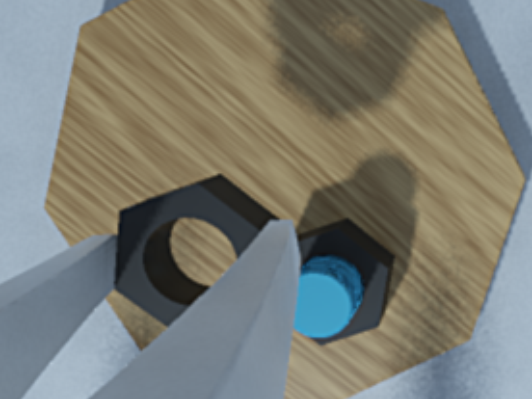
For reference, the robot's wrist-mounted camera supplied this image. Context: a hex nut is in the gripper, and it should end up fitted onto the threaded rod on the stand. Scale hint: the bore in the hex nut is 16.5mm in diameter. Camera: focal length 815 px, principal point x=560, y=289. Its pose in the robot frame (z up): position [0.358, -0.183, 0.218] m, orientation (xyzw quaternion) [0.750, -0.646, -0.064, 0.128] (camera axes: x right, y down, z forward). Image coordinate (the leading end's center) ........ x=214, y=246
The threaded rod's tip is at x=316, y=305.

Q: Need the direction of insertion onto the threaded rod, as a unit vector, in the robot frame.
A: [0.00, 0.00, -1.00]
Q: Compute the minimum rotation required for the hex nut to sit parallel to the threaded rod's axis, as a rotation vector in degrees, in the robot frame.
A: [-1, 0, 0]
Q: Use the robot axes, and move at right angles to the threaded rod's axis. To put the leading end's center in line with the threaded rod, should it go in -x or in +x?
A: -x
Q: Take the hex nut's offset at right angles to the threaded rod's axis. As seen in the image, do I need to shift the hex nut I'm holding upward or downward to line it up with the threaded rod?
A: downward
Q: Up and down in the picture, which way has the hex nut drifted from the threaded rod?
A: Up
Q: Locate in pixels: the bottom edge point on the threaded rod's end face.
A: x=319, y=336
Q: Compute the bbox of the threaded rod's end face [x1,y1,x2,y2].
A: [282, 273, 349, 336]
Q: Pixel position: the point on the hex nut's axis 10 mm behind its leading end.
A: x=197, y=258
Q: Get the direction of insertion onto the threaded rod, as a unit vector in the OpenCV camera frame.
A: [-0.07, -0.27, 0.96]
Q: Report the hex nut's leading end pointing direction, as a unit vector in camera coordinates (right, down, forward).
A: [-0.09, -0.27, 0.96]
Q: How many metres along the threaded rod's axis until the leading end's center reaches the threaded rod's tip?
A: 0.0137 m
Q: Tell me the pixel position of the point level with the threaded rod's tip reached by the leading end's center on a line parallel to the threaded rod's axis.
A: x=235, y=232
